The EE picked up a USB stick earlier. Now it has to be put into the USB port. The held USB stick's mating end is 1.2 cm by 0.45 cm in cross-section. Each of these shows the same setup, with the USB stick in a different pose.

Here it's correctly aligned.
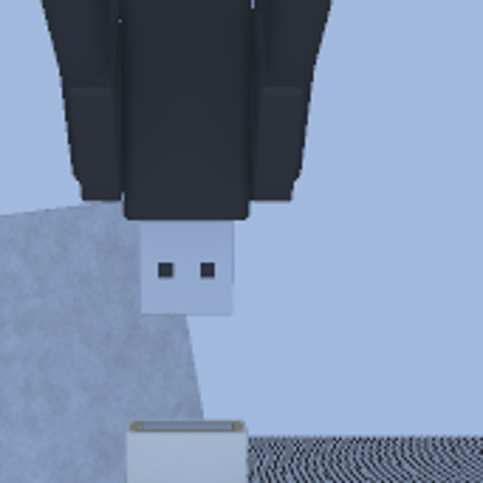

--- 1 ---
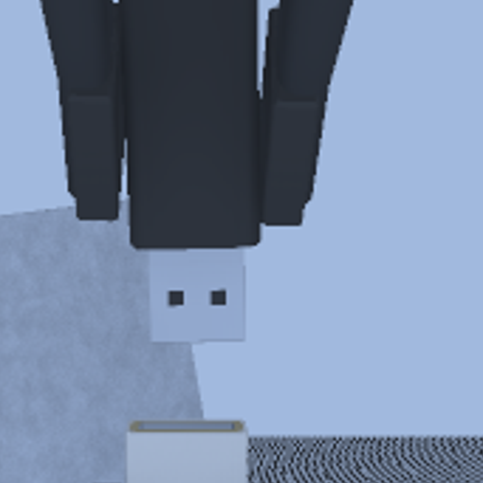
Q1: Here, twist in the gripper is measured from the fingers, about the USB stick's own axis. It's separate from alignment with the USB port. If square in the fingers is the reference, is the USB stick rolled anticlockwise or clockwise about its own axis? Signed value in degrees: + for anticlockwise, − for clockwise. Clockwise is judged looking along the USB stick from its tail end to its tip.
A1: -2

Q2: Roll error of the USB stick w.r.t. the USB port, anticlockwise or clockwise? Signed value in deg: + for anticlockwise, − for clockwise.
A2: -2

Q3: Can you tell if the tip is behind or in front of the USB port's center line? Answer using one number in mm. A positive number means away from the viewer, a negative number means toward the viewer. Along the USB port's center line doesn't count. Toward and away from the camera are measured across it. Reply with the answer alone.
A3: -3.3

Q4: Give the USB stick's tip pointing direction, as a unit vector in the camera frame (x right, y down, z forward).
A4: [0.03, 0.96, 0.26]

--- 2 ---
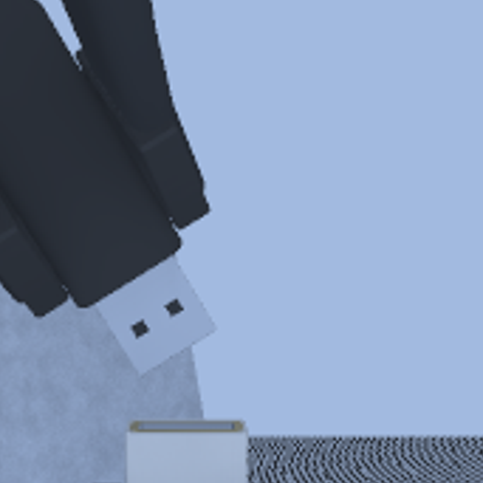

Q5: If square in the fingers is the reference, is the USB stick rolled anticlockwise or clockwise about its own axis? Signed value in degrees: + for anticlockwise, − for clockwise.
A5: 0

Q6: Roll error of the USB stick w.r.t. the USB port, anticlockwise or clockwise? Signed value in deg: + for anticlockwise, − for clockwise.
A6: 7

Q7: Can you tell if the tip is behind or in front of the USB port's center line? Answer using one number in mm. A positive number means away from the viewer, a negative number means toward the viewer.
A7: 3.7

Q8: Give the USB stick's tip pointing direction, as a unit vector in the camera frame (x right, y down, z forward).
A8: [0.51, 0.81, 0.30]

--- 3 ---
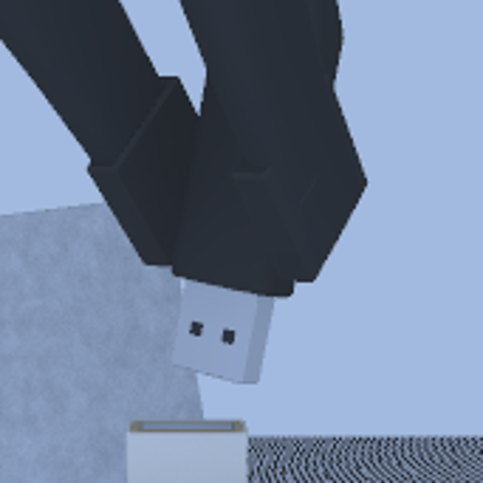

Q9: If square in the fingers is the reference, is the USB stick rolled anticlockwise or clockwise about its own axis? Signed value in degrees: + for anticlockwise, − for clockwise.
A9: 0

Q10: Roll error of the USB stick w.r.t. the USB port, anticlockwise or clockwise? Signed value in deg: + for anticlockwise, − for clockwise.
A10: -36

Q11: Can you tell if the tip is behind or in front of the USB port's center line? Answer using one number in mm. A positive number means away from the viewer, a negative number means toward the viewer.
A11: 4.2

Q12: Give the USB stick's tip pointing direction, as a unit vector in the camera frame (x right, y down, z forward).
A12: [-0.18, 0.97, 0.16]

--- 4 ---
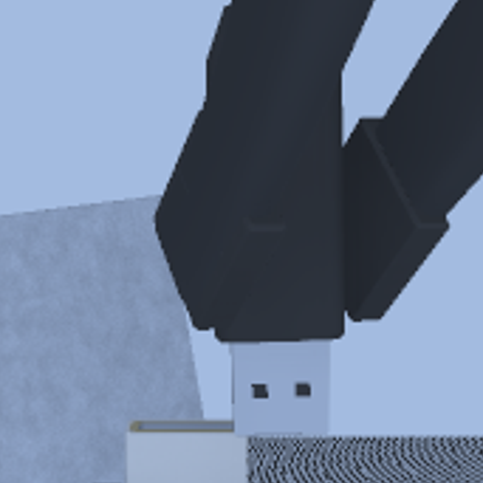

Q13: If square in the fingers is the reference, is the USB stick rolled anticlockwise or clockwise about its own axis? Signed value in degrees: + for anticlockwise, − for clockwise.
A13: -26

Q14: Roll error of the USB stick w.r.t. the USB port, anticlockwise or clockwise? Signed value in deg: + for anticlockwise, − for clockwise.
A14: -1

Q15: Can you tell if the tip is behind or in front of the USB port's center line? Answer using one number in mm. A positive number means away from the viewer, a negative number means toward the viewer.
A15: -4.9

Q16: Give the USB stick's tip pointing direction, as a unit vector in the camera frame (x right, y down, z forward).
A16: [0.04, 0.99, 0.16]

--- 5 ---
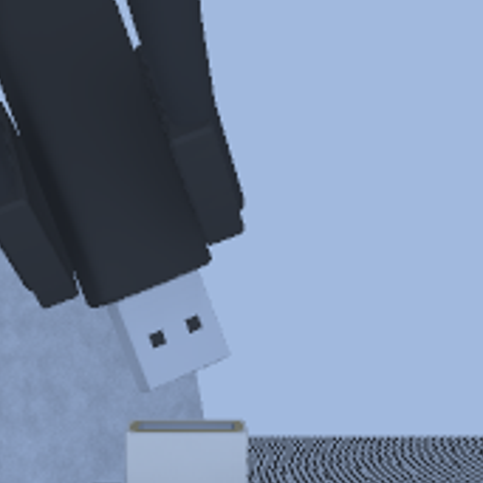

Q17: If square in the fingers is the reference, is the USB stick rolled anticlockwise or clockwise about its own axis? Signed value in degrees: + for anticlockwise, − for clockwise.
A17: 24

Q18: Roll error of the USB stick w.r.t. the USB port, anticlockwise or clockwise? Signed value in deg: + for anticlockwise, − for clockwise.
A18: 24

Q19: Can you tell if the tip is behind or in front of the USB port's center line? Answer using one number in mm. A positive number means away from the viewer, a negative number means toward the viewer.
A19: -3.4

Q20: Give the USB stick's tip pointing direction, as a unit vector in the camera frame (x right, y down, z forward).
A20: [0.36, 0.92, 0.15]

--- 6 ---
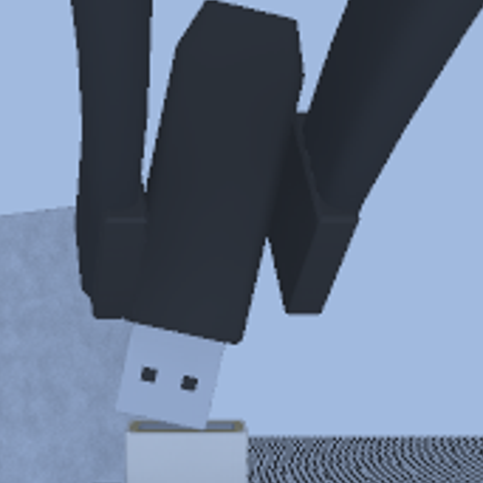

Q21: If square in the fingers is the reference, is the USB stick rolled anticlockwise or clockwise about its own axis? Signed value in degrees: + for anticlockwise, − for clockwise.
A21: -11

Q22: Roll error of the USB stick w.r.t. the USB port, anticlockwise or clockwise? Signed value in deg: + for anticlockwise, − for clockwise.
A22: 1

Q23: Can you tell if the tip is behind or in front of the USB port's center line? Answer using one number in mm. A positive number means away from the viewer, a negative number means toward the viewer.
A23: -1.8

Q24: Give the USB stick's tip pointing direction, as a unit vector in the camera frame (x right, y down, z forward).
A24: [-0.22, 0.96, 0.17]

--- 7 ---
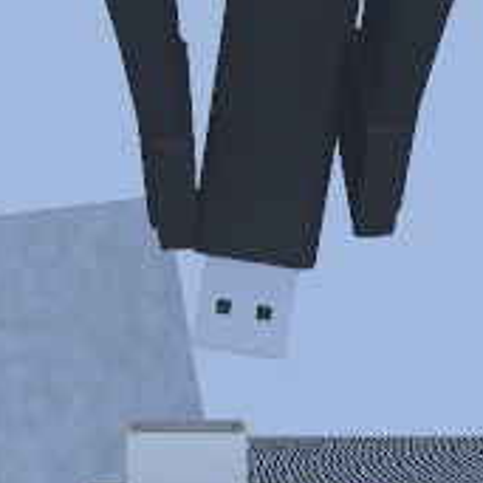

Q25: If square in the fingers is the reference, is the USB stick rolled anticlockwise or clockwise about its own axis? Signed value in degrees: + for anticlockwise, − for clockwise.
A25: -7

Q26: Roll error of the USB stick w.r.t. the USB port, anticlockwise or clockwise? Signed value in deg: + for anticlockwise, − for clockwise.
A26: -7

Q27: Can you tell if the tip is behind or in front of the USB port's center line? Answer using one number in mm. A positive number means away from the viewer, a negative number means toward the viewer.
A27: 0.5

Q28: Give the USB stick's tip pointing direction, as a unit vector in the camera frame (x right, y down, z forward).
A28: [-0.14, 0.97, 0.20]
